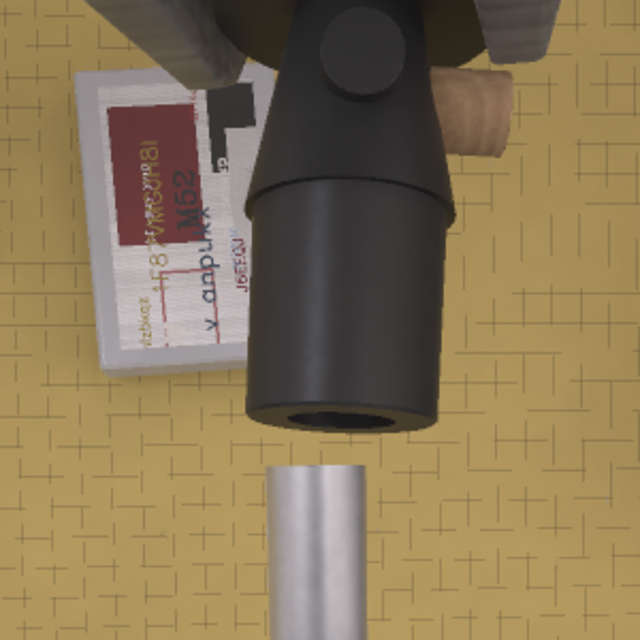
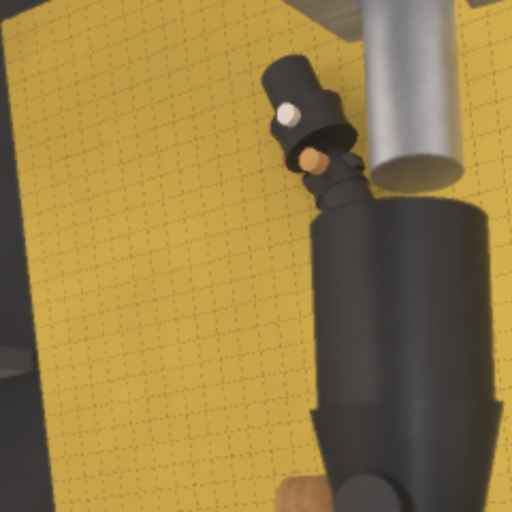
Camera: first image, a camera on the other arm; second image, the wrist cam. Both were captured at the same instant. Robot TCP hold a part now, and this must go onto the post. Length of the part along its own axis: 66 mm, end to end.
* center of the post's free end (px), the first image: (315, 465)
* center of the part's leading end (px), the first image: (341, 420)
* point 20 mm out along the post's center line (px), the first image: (312, 237)
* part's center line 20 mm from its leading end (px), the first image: (350, 198)
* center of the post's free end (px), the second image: (417, 174)
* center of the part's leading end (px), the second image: (398, 220)
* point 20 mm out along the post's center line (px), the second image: (428, 375)
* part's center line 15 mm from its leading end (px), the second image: (405, 372)
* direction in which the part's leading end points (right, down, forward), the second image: [-0.04, -1.00, -0.01]
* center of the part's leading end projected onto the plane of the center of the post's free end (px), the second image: (396, 181)
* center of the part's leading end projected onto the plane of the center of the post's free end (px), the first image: (341, 465)
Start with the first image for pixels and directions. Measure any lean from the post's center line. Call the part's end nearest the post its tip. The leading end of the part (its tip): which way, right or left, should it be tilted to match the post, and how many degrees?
Right, 3°
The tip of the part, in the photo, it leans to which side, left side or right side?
left
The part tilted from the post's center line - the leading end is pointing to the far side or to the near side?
near side
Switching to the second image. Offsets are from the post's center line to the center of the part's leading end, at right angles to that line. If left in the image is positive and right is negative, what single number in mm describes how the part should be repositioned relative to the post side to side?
-2.0 mm
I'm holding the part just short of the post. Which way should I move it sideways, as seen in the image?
Right.
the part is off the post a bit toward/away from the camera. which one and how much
away, 1.3 mm
